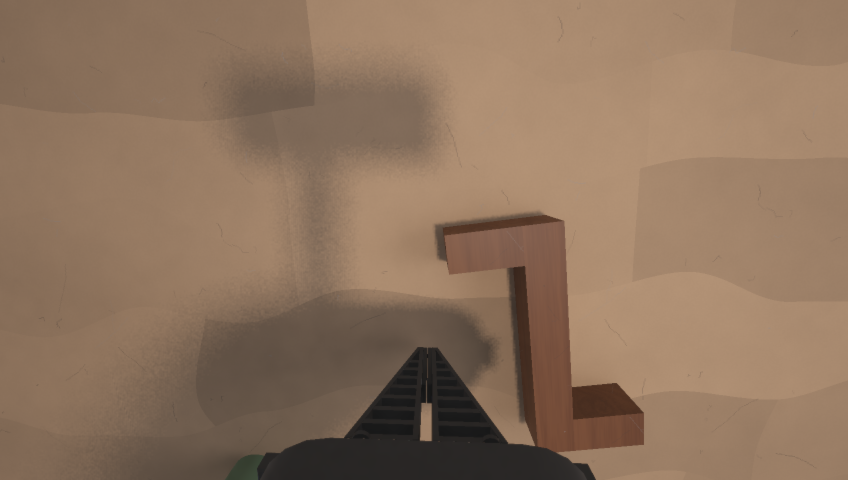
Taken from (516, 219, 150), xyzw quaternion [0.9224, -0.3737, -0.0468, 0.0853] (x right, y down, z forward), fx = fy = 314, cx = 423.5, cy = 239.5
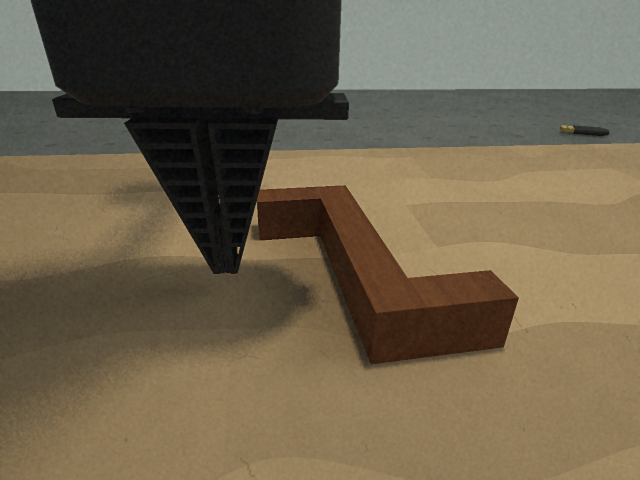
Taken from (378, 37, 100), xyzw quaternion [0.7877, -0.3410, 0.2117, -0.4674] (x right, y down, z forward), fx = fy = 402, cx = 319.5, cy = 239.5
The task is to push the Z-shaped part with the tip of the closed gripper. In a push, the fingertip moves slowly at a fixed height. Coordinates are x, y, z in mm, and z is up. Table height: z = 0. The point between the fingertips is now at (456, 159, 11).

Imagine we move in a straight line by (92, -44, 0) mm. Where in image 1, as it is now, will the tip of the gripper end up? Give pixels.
(639, 292)

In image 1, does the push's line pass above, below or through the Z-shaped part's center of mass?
Above it

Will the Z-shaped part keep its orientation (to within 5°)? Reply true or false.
false

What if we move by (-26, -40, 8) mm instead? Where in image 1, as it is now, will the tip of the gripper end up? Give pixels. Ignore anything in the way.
(446, 453)

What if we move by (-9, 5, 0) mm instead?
(406, 360)

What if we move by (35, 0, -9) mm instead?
(478, 301)

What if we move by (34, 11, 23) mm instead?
(468, 315)

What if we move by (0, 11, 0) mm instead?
(410, 339)
